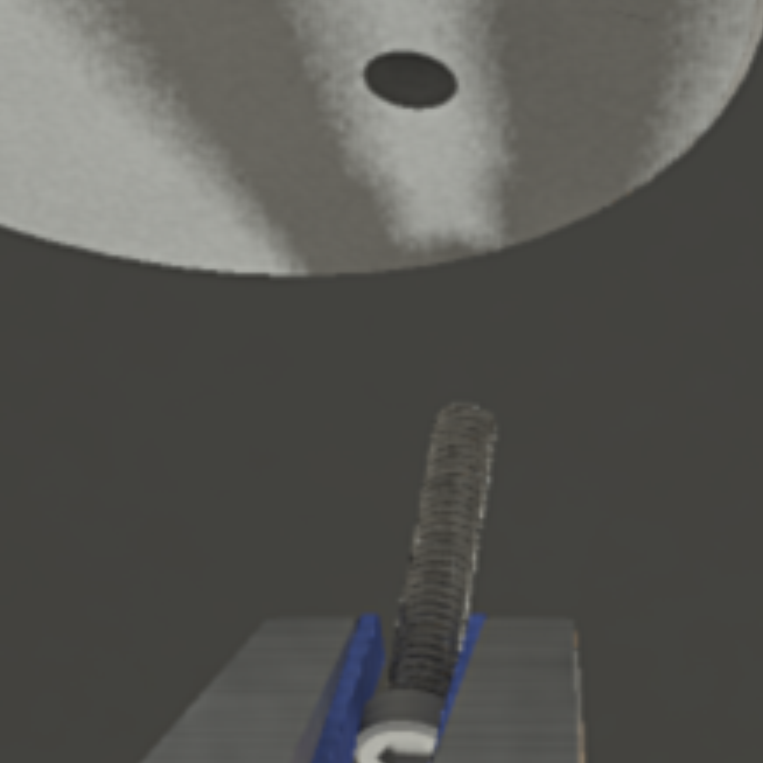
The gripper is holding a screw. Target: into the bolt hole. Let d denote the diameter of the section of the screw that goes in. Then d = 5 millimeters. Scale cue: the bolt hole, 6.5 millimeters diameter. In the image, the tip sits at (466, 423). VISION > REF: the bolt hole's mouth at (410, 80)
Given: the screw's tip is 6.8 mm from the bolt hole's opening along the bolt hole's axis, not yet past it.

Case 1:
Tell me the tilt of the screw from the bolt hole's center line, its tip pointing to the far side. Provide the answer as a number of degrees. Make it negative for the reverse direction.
14

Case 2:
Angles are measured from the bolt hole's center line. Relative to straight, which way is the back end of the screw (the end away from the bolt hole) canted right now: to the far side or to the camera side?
Camera side

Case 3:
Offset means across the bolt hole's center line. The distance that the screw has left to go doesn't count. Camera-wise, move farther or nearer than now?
Nearer

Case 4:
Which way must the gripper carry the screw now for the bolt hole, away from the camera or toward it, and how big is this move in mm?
Toward the camera, 34.5 mm.
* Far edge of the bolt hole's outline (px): (408, 108)
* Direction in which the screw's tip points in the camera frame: [0.00, -0.74, 0.67]
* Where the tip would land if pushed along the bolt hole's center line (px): (473, 351)
